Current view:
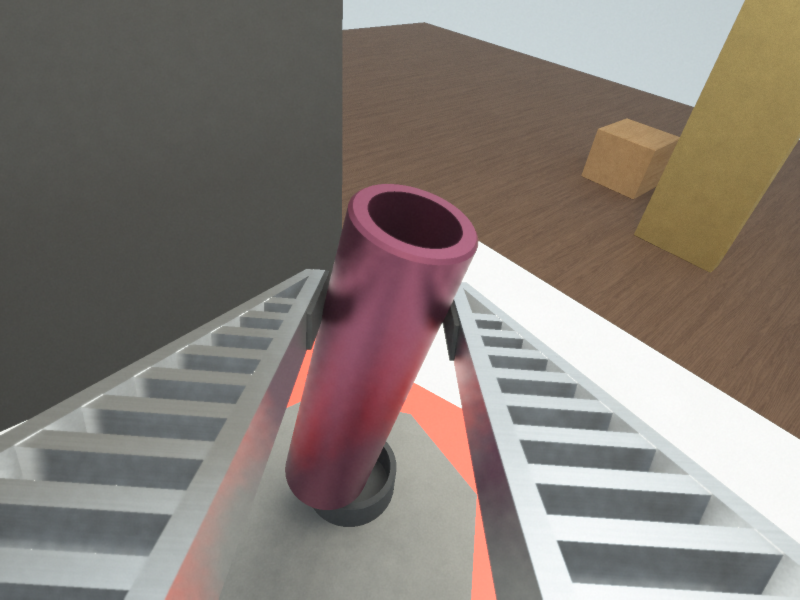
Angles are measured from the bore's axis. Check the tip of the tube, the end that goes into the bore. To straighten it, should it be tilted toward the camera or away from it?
Toward the camera
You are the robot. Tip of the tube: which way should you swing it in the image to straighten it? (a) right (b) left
a
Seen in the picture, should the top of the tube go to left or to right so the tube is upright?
left
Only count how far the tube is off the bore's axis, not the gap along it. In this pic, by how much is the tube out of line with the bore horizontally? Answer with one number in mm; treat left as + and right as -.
+9 mm
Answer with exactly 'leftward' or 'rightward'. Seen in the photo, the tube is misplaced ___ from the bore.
leftward
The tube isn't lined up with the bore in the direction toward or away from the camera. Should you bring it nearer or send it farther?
Farther
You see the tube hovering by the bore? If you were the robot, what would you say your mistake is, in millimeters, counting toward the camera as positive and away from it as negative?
+7 mm
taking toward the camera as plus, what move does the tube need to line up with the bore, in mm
-7 mm
